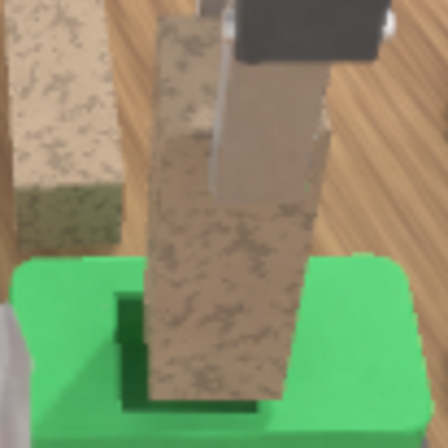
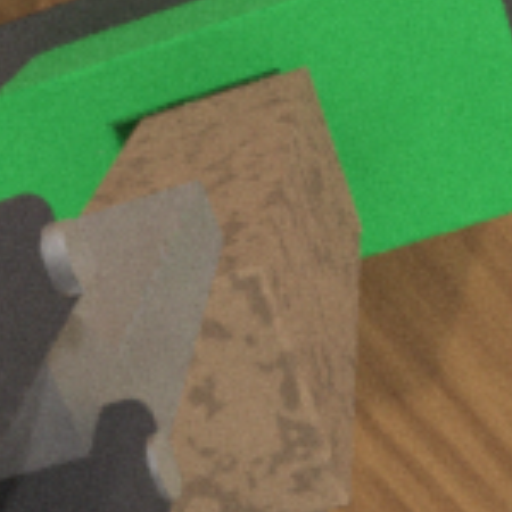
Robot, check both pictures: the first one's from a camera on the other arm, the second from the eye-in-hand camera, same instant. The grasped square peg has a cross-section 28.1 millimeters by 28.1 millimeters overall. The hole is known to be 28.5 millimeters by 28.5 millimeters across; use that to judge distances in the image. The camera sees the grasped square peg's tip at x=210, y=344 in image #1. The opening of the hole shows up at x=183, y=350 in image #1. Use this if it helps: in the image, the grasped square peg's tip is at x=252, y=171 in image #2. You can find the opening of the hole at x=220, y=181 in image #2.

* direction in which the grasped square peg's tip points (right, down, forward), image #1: [0.02, 0.68, 0.73]
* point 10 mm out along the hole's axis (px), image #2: x=214, y=200
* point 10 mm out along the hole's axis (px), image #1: x=186, y=325
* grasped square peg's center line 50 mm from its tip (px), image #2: x=219, y=282
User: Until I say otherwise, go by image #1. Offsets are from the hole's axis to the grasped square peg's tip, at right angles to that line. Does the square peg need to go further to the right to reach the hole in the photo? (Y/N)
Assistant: N
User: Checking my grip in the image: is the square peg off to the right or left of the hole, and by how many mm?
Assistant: Right, 5.7 mm
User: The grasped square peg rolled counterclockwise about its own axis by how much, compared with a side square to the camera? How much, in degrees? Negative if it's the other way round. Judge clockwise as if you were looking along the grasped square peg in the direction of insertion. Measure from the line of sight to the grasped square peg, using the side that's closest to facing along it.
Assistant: 10
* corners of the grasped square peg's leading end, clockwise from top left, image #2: x=149, y=120, x=304, y=70, x=355, y=221, x=204, y=266
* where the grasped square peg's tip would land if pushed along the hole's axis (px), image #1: x=210, y=347
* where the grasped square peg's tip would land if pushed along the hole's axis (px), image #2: x=253, y=168
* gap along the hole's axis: 1.6 mm
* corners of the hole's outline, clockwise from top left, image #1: x=116, y=295, x=242, y=294, x=254, y=408, x=121, y=409
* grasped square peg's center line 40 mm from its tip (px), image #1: x=222, y=238
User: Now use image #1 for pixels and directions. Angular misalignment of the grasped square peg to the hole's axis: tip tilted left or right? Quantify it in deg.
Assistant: right, 1°
